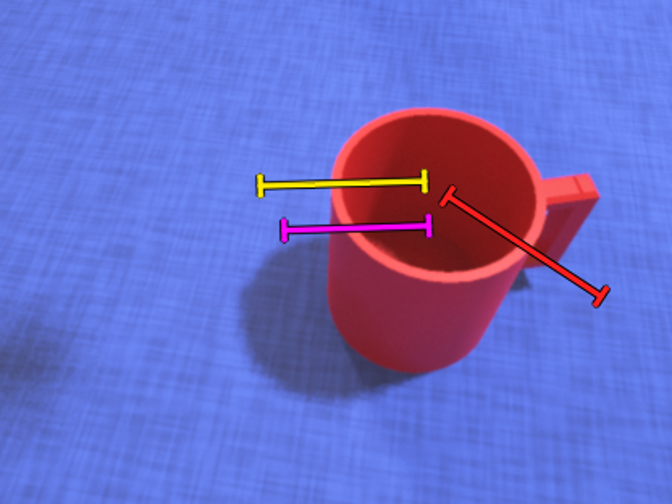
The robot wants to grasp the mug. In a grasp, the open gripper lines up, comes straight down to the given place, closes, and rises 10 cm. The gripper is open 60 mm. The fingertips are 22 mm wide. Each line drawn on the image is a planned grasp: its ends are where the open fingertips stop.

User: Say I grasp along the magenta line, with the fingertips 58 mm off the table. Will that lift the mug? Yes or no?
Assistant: Yes
